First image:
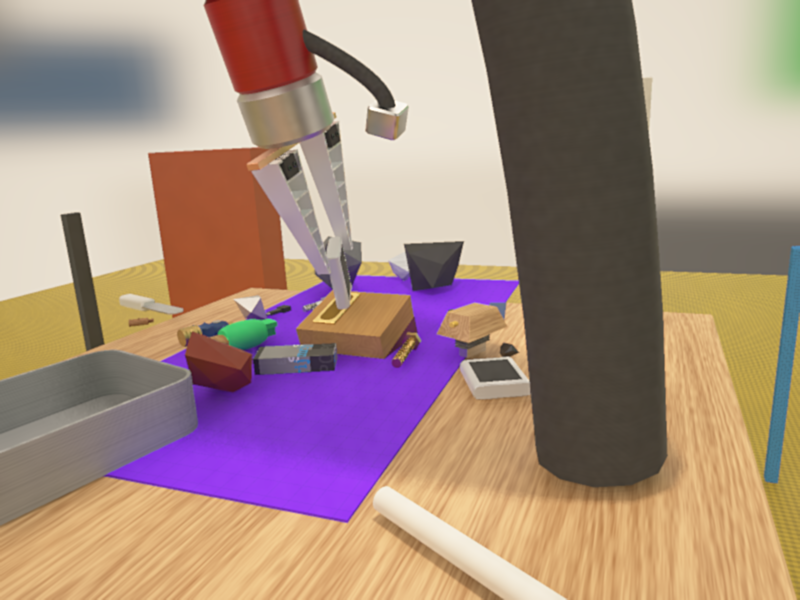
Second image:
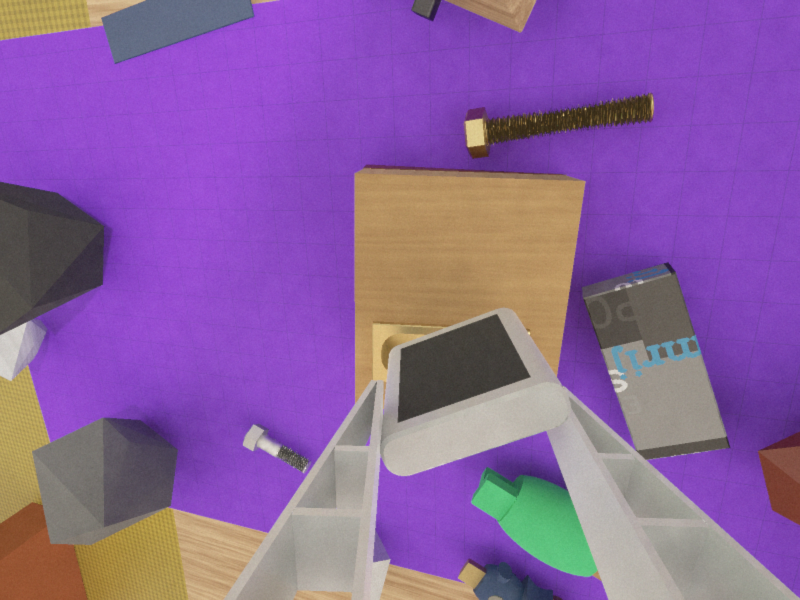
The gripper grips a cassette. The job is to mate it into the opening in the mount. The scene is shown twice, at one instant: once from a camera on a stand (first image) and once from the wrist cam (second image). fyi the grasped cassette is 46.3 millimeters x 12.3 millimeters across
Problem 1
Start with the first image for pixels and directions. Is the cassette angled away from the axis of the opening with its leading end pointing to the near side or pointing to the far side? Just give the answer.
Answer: Far side
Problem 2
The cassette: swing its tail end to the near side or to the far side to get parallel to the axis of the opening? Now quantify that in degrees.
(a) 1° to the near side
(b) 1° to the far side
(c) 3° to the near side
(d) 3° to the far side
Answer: d
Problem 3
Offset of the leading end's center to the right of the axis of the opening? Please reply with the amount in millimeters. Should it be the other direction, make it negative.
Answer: 9.5
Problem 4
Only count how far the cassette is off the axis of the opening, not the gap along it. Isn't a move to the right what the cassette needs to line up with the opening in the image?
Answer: No
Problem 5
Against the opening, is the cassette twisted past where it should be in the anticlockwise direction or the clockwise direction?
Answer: anticlockwise
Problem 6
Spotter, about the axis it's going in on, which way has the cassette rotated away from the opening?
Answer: Counterclockwise
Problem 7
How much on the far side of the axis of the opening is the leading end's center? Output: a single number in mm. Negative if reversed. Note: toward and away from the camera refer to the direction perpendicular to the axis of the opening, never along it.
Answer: -6.7
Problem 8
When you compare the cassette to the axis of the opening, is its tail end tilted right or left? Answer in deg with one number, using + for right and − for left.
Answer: 0
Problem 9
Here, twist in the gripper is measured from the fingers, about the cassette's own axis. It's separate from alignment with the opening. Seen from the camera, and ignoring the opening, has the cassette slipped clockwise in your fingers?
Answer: No
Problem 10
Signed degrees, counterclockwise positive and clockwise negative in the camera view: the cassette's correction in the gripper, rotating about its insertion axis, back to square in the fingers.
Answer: -23°
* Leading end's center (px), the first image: x=344, y=297
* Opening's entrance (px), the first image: x=337, y=306
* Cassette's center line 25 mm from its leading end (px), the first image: x=339, y=275
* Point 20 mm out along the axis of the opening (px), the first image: x=333, y=289
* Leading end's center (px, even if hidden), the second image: x=453, y=341
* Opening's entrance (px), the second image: x=449, y=357
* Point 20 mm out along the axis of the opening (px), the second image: x=451, y=383
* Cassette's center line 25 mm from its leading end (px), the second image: x=460, y=373
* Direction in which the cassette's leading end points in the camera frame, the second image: [0.02, -0.29, 0.96]
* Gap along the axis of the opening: 11.8 mm
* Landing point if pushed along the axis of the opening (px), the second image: x=451, y=328
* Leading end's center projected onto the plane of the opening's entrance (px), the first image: x=347, y=307
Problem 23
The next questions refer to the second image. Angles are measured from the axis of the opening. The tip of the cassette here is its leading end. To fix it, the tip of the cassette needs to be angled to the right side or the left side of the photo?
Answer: It needs to be angled to the right side.
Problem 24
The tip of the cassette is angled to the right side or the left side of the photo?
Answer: It is angled to the left side.
